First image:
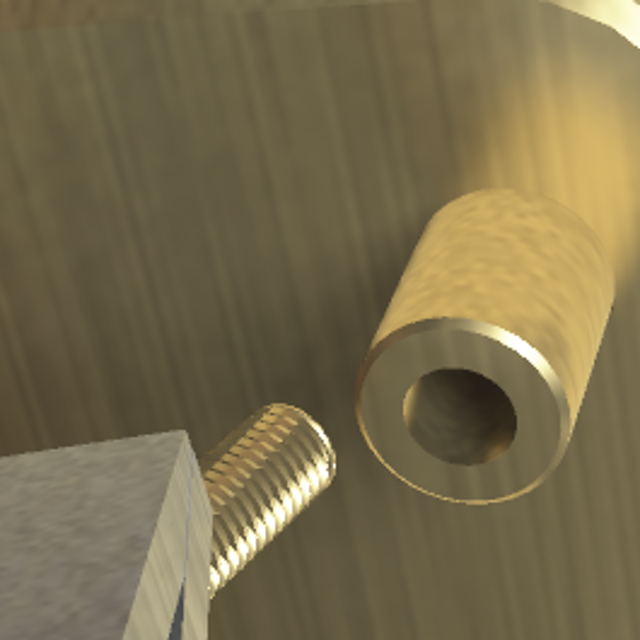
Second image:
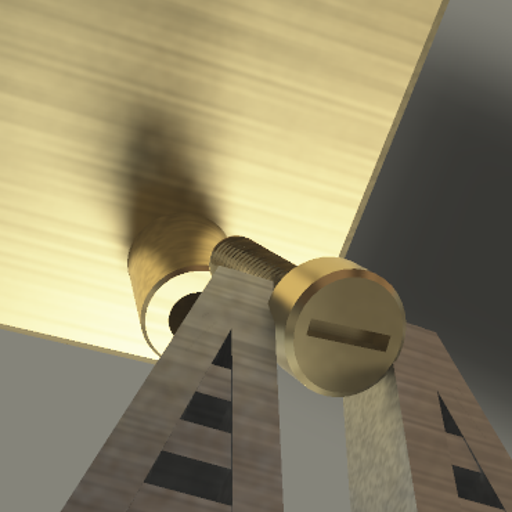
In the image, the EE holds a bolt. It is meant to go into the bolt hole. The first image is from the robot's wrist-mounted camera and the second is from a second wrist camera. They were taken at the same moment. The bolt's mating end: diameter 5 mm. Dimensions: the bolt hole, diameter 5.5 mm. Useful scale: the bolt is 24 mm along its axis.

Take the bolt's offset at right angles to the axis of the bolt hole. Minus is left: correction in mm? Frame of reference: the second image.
-5 mm
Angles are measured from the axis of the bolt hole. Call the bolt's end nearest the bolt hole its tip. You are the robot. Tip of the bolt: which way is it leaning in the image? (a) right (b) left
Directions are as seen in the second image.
b
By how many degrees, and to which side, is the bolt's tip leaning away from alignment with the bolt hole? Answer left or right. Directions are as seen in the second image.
13 degrees, left
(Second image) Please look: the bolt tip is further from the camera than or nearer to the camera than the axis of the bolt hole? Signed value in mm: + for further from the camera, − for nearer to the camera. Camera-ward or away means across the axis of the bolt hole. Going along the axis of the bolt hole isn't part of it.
-6
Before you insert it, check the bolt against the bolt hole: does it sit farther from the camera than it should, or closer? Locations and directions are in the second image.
Closer
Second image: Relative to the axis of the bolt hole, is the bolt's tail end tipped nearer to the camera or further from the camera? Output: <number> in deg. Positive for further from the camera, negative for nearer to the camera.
-7
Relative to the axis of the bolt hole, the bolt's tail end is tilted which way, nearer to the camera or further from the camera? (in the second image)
nearer
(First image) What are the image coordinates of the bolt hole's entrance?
(459, 417)
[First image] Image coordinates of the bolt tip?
(292, 449)
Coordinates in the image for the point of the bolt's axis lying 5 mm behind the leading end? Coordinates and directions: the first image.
(237, 499)
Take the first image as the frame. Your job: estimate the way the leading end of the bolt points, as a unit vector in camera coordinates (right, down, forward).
[0.47, -0.51, 0.72]
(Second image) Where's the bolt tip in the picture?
(234, 262)
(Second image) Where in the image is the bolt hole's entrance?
(198, 319)
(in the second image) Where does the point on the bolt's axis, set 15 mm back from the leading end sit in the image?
(299, 303)
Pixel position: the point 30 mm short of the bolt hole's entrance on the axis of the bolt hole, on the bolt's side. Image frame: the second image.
(255, 505)
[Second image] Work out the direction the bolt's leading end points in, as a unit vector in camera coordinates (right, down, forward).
[-0.35, -0.26, 0.90]
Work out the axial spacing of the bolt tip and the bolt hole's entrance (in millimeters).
3
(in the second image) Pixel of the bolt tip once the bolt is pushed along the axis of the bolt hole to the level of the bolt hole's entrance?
(228, 248)
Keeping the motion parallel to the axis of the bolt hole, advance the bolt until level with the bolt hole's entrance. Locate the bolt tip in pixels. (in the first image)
(309, 413)
